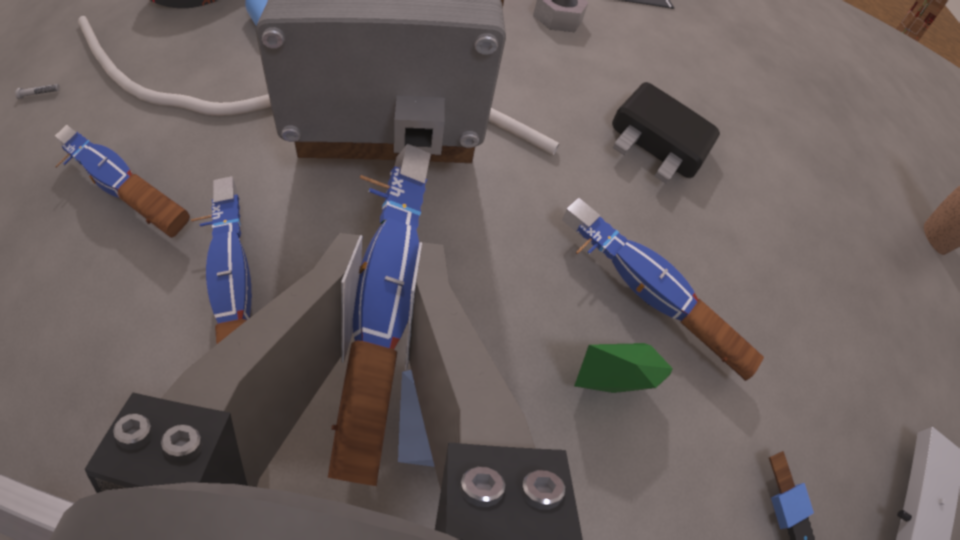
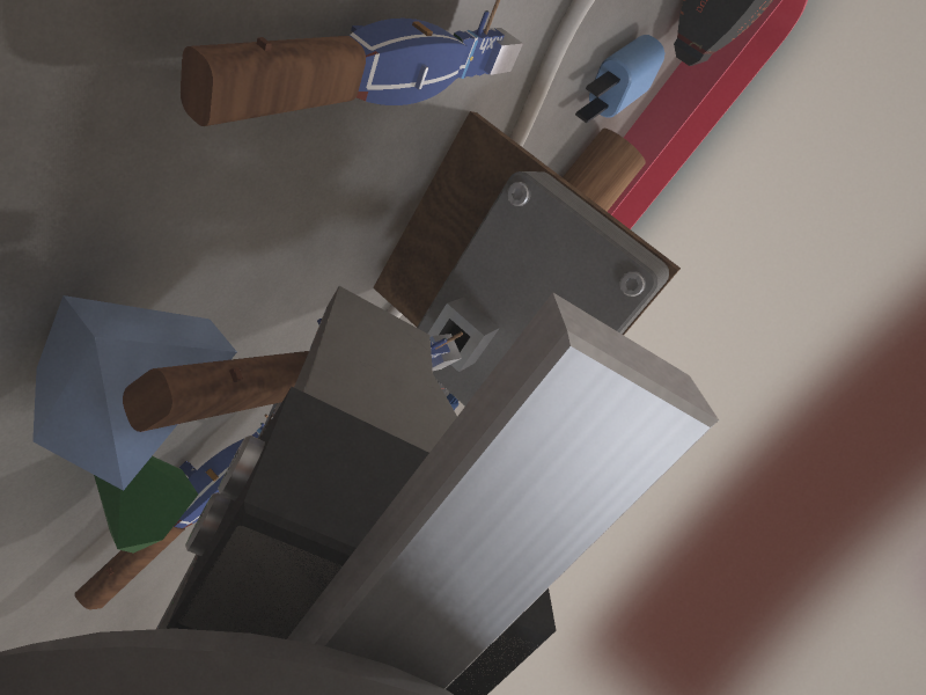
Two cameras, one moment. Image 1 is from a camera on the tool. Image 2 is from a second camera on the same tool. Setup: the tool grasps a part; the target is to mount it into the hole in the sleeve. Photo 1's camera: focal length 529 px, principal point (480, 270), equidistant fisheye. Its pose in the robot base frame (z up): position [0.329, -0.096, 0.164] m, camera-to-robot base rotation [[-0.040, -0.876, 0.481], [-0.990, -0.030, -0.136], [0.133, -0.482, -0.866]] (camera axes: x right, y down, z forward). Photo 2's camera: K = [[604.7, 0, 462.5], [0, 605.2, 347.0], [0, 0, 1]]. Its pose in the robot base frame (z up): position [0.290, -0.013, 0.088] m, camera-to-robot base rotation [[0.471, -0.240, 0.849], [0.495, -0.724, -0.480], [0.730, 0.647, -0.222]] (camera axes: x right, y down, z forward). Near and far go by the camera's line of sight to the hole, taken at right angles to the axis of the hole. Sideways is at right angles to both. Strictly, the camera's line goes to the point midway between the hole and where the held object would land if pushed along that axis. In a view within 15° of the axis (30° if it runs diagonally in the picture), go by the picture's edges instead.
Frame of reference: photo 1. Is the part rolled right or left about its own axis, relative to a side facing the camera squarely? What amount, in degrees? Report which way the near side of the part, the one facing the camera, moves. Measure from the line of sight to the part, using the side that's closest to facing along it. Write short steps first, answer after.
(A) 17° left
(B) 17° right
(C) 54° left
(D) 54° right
Across its tip, its midline runs from (402, 149) to (425, 159)
Square to the camera, that would run from (401, 151) to (426, 157)
So it's rolled about 17° right
So: B
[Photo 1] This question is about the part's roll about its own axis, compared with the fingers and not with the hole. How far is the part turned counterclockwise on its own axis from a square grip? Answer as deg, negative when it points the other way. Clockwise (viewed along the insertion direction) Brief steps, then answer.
Across its tip, its midline runs from (402, 149) to (425, 159)
Square in the fingers, that would run from (401, 152) to (426, 156)
So it's rolled about 23° clockwise
So: -23
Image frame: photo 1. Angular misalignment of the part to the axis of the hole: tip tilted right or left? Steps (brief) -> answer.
Tip at (413, 154)
50 mm back along its center line: (379, 318)
If it were straight, that would be at (408, 314)
The difference has a component of 29.0 px left
At about 4.11 px/mm, that's 29.0 / 4.11 = 7.1 mm
Its rear end leans asin(7.1 / 50) = 8° that way, so its tip points right
So: Right
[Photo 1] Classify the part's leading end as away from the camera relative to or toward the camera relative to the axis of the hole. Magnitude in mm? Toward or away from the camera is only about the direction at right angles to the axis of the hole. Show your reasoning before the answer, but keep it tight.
Photo 1: tip at (413, 154), hole at (418, 137)
Photo 2: tip at (446, 351), hole at (452, 338)
Let g be the gap along the axis, d the offset away from photo 1's camera, and s the offset to the right in photo 1
s ≈ -1.2 mm
In photo 1 it looks 5.0 mm out along the axis: 0.73 g + 0.68 d = 5.0
In photo 2 it looks 2.7 mm across the axis (down is positive): -0.89 d + 0.46 s = 2.7
Solving: g = 10.3 mm, d = -3.7 mm
So: Toward, 3.7 mm
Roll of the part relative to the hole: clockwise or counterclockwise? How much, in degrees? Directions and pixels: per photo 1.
Clockwise, 23°
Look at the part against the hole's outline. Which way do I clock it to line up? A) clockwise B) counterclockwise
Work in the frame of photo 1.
B
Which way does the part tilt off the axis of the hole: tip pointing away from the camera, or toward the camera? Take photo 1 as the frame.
Toward
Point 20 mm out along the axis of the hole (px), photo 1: (416, 189)
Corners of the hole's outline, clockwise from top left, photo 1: (404, 127), (433, 128), (431, 147), (404, 146)
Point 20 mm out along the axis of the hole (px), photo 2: (416, 355)
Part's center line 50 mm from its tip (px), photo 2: (328, 371)
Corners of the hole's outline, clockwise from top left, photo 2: (449, 318), (470, 336), (456, 357), (435, 339)
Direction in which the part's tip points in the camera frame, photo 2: [0.46, -0.07, 0.88]
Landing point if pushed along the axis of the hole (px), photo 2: (464, 342)
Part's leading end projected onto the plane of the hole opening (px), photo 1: (414, 129)
